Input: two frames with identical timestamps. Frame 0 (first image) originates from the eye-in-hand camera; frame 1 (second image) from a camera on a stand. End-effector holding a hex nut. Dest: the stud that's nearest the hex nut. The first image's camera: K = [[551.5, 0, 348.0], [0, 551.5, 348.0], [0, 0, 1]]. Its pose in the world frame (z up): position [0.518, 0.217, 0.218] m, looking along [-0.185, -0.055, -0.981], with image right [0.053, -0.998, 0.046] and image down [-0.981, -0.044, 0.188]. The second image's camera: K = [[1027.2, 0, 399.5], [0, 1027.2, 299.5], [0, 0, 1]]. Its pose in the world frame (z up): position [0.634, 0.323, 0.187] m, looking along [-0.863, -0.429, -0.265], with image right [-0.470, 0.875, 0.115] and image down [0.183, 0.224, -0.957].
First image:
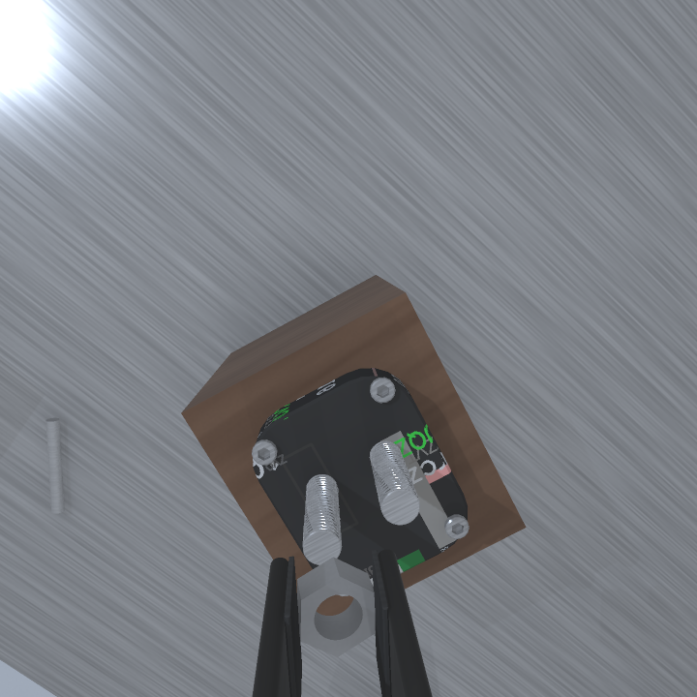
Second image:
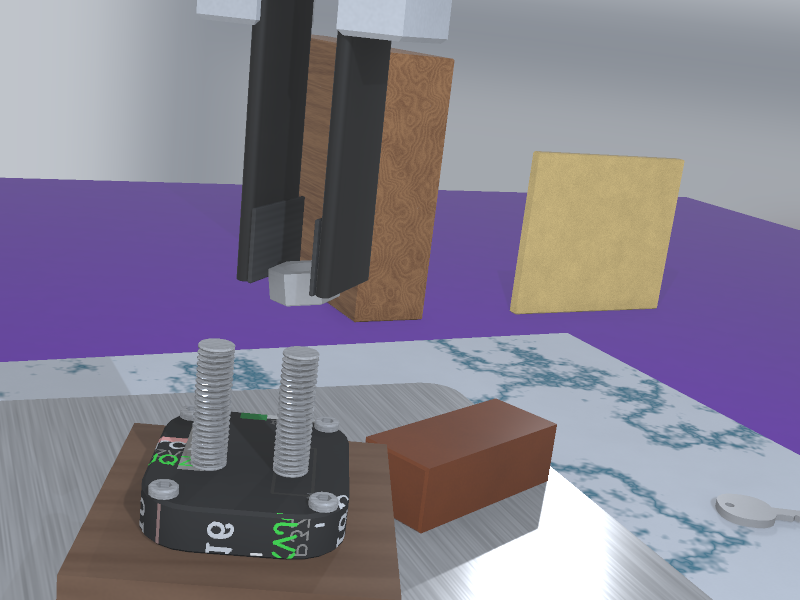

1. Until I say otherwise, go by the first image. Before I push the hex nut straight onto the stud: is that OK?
Not yet. Tilt the hex nut's back end 8.4° left and 2.7° away from the camera, pivoting on its leading end. Shift the hex nut 2 mm left and 3 mm towards the camera. Then slide it straight on.
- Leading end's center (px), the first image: (332, 594)
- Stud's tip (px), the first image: (322, 548)
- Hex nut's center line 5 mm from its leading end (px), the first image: (336, 610)
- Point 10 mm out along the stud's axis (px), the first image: (322, 578)
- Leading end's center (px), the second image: (305, 298)
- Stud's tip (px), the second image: (301, 351)
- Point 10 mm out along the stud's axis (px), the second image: (305, 306)
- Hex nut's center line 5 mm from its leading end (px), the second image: (303, 275)
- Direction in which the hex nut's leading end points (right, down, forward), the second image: [0.04, 0.97, 0.25]
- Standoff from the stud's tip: 11 mm
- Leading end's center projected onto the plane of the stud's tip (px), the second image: (300, 346)
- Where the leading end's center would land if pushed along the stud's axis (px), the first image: (331, 560)
